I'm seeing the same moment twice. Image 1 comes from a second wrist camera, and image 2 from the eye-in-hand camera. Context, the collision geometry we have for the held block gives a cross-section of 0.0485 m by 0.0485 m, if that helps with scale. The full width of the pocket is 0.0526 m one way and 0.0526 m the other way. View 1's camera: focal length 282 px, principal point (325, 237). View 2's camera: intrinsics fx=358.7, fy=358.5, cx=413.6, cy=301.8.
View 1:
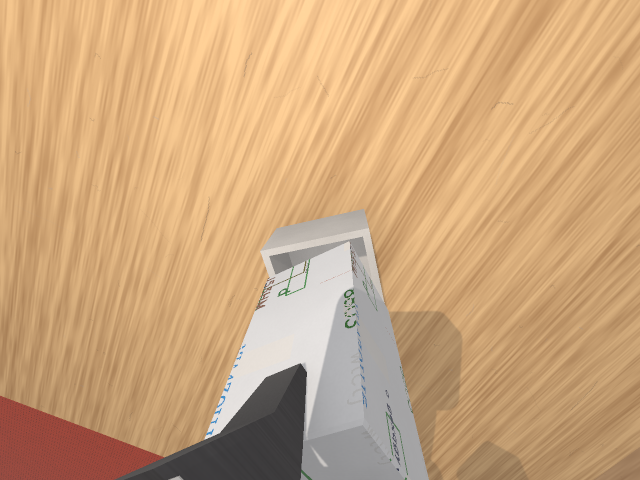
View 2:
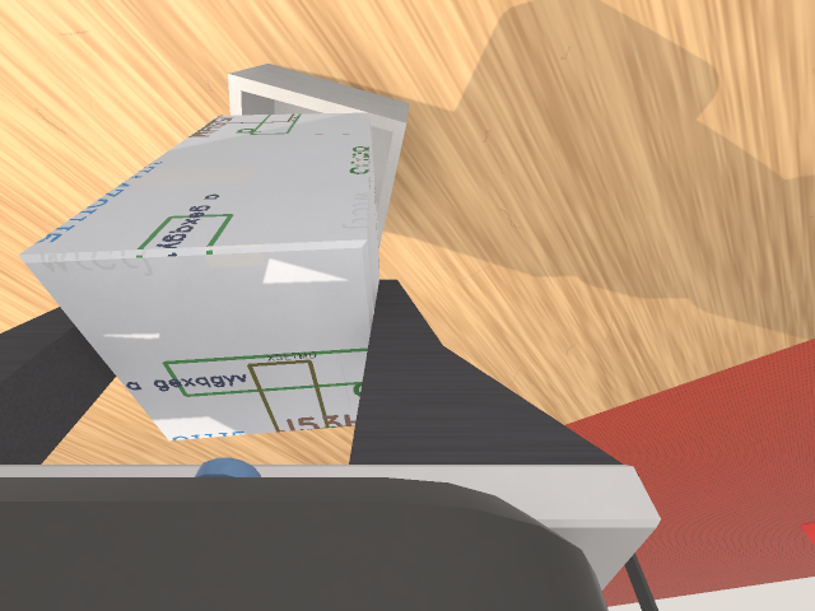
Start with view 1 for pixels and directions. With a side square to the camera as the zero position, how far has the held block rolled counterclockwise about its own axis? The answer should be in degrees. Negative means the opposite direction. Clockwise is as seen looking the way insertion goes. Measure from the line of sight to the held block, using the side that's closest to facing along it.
30
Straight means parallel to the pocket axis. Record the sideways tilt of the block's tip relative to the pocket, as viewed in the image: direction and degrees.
Left, 2°
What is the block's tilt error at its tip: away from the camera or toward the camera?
The tip is off by 6° toward the camera.
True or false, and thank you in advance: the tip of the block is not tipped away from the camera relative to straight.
True
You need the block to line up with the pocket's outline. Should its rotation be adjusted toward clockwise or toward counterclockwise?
It should be adjusted toward clockwise.
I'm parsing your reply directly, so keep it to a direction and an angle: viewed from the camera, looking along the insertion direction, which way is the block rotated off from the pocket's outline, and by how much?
counterclockwise 14°
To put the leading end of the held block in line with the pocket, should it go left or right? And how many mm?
Left, 2 mm
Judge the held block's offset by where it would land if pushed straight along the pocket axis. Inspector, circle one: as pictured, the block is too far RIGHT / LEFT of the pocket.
Right
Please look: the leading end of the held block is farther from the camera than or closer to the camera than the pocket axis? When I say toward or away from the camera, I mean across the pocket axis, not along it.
Closer
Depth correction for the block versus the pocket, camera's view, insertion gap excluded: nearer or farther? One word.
farther
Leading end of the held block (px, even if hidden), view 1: (329, 293)
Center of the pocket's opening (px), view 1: (326, 288)
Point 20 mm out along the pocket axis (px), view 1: (324, 308)
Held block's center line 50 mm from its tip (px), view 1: (325, 373)
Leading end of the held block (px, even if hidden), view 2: (309, 185)
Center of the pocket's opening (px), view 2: (313, 184)
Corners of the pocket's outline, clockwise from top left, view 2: (240, 90), (393, 131), (368, 255), (246, 228)
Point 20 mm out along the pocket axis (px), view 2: (300, 204)
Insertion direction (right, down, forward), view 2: [0.01, -0.61, 0.79]
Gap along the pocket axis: 7 mm
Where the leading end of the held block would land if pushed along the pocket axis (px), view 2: (313, 179)
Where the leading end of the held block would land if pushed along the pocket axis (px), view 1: (329, 287)
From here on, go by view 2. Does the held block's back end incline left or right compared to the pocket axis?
Right
